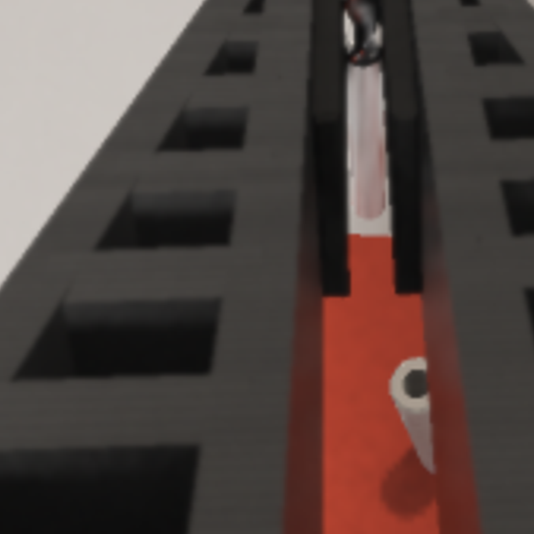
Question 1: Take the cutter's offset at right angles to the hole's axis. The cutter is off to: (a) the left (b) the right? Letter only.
b
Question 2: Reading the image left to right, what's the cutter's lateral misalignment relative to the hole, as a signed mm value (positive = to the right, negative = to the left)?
+2.4 mm
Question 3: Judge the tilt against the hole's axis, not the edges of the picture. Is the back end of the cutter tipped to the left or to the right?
right
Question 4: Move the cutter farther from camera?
Yes
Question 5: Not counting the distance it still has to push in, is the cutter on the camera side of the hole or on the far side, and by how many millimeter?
On the camera side, 1.9 mm.
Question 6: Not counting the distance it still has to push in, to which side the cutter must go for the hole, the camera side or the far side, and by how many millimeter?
To the far side, 1.9 mm.
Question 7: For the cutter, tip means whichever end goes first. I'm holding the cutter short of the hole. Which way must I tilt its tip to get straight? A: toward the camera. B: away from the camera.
A
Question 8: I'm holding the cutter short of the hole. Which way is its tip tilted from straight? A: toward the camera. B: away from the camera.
B
